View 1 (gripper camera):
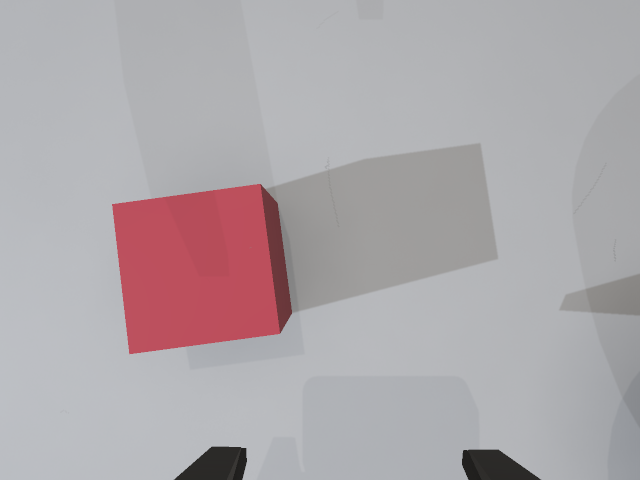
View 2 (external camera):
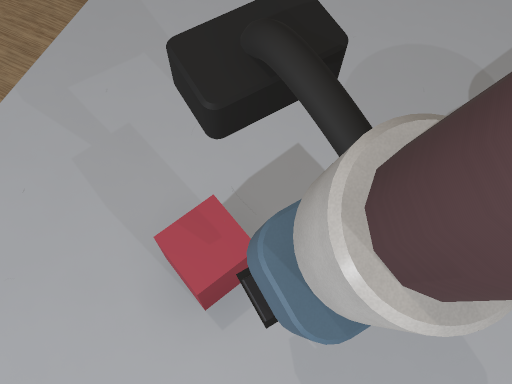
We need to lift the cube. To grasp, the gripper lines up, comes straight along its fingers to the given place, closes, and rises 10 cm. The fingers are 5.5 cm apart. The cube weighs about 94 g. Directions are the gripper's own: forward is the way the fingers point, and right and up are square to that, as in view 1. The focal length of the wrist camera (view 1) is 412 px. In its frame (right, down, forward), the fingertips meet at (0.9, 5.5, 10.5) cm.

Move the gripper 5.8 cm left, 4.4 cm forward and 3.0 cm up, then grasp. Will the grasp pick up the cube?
No.
